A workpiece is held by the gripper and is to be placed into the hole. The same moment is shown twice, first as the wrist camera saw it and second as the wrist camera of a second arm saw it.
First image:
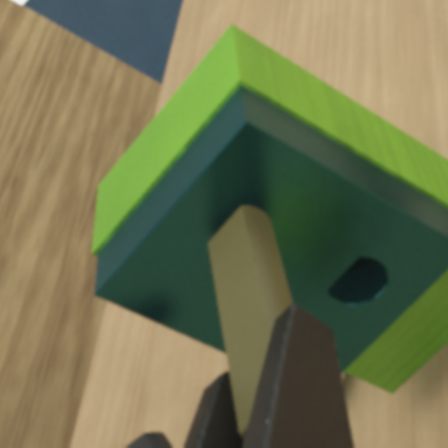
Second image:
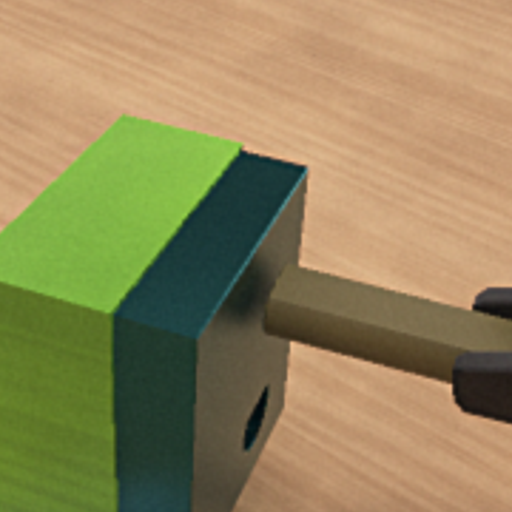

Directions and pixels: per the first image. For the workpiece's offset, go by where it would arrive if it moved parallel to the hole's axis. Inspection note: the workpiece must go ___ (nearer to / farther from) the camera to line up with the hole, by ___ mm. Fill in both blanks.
Farther from, 21.2 mm

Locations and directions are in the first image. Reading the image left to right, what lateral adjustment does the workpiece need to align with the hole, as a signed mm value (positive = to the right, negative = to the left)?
+21.4 mm

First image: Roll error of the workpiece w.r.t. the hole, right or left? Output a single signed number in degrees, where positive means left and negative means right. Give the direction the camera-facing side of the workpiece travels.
-2

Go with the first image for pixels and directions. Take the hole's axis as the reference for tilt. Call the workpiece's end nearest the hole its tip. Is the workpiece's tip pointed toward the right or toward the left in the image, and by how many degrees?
Toward the left, 4°

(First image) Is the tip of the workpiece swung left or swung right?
It's swung left.
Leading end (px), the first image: [239, 231]
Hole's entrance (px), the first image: [357, 281]
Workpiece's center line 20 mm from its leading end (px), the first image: [254, 303]
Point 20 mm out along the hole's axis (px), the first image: [376, 355]
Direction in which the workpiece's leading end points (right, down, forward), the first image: [-0.21, -0.44, 0.87]
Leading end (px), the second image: [274, 296]
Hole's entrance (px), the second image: [256, 417]
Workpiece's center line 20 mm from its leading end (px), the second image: [390, 327]
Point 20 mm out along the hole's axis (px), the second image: [359, 449]
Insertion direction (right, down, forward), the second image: [-0.94, -0.25, 0.23]
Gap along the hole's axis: 1.7 mm
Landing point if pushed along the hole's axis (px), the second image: [264, 294]
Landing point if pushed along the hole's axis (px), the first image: [238, 225]

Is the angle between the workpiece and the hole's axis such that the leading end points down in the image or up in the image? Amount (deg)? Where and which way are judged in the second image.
1° down

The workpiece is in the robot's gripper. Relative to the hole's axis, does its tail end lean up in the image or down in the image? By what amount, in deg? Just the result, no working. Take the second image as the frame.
1° up

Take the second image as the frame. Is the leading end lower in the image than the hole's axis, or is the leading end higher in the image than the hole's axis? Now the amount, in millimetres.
21.2 mm higher
